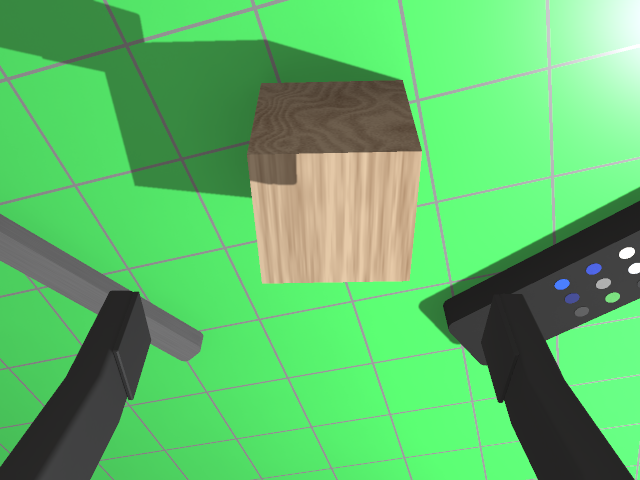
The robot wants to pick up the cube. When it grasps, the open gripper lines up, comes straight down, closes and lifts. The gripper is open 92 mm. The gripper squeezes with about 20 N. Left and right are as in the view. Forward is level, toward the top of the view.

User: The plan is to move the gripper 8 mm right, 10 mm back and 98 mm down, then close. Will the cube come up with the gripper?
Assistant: Yes.
